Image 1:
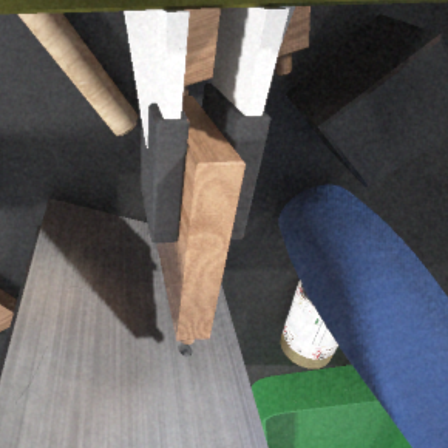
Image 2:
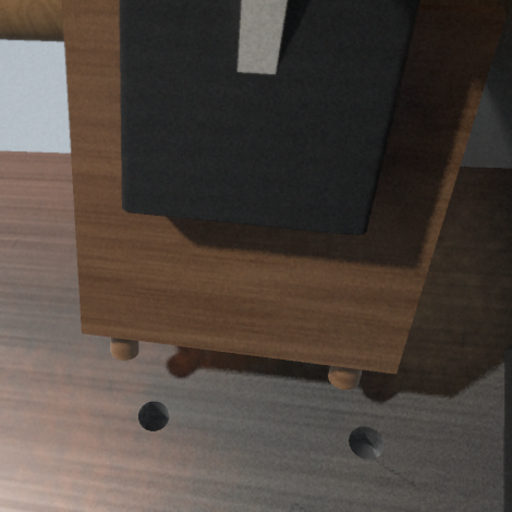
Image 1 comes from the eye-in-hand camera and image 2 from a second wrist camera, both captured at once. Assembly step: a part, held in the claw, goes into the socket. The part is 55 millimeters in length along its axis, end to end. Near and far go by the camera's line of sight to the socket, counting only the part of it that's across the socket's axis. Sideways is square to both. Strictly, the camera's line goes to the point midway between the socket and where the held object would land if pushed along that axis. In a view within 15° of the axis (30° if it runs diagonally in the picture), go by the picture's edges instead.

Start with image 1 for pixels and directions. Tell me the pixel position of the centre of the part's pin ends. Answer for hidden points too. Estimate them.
[176, 297]

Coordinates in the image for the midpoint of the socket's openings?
[178, 307]

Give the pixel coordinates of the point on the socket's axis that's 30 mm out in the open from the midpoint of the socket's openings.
[222, 247]

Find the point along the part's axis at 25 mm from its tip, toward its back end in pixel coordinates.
[183, 233]

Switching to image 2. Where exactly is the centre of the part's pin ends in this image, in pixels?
[231, 366]

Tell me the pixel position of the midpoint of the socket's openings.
[256, 428]

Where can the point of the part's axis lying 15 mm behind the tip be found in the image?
[240, 288]

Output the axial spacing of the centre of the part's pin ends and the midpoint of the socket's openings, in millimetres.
9.2

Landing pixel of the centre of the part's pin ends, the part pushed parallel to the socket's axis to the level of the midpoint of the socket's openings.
[234, 391]

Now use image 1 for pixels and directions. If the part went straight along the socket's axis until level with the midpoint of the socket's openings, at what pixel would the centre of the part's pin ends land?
[165, 314]

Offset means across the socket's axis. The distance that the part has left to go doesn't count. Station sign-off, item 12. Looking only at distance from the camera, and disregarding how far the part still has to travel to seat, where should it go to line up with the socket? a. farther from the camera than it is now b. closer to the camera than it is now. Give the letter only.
a

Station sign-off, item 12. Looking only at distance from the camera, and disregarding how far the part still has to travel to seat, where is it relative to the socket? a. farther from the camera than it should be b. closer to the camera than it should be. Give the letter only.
b

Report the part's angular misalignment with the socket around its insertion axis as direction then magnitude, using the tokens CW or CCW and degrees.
CCW 2

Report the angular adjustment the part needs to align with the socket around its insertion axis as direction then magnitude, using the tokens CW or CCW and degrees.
CW 2

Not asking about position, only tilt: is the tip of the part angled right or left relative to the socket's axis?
Right

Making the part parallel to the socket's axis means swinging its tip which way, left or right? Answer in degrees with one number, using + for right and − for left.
-19
